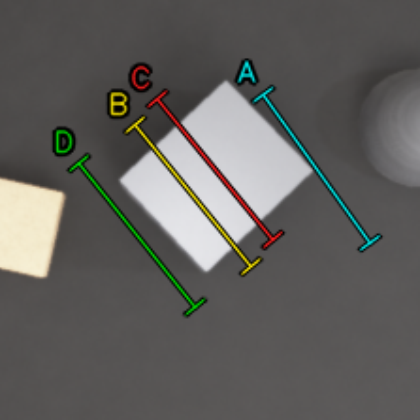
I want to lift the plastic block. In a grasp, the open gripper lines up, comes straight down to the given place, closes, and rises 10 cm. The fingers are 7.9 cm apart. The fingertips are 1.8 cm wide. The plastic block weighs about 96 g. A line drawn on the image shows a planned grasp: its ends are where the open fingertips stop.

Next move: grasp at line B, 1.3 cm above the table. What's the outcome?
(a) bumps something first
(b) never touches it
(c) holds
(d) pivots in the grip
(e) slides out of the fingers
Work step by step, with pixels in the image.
Open fingertips: (135, 124) and (250, 266)
Way in: clear.
The fingers overlap it by 2.1 cm from their tips.
Width at the pads: 5.2 cm
Once gripped, the pads press on it head-on.
Weight: about 96 g
Center of mass: (213, 179), 1.1 cm horizontally from the middle of where it's gripped
The pads can hold that.
Answer: c
